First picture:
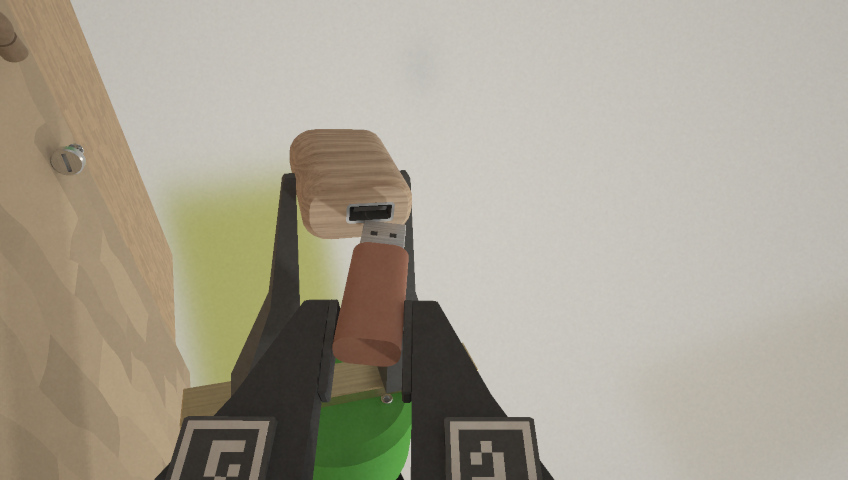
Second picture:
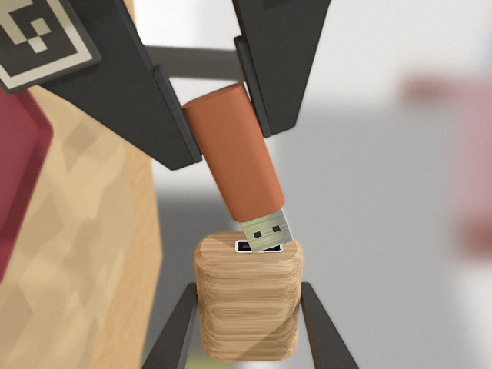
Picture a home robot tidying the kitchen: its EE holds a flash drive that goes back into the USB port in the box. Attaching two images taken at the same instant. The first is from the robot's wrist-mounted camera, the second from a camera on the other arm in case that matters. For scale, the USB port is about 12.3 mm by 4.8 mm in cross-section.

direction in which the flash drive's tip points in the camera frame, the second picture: [0.34, 0.83, 0.43]
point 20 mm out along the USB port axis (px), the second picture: (259, 183)
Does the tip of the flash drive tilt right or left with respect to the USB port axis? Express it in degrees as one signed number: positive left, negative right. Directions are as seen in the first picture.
-20
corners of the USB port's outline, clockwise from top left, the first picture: (349, 206), (392, 204), (390, 218), (348, 221)
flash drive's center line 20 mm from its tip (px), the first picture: (377, 276)
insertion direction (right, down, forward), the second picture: [0.01, 0.93, 0.37]
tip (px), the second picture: (272, 242)
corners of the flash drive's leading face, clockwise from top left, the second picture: (252, 243), (291, 231), (294, 241), (252, 254)
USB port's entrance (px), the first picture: (370, 212)
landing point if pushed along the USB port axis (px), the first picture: (382, 221)
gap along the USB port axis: 3 mm
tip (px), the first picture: (384, 228)
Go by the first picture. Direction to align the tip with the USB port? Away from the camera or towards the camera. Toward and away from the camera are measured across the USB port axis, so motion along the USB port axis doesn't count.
towards
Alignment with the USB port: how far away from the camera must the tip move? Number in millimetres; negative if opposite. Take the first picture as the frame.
-5
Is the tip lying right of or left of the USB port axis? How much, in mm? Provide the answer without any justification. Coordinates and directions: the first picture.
2 mm right
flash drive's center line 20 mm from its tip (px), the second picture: (248, 183)
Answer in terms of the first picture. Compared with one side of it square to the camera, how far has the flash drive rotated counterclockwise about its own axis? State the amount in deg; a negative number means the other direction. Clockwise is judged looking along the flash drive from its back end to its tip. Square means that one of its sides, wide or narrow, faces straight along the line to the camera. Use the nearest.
2
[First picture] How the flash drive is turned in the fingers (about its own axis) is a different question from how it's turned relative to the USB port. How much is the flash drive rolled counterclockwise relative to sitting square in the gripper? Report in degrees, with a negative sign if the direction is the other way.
-6
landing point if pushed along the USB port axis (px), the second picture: (272, 252)
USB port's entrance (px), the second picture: (258, 246)
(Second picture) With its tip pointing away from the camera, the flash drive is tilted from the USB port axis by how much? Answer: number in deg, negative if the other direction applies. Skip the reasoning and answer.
7
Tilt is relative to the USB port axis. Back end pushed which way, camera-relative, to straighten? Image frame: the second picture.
Away from the camera.
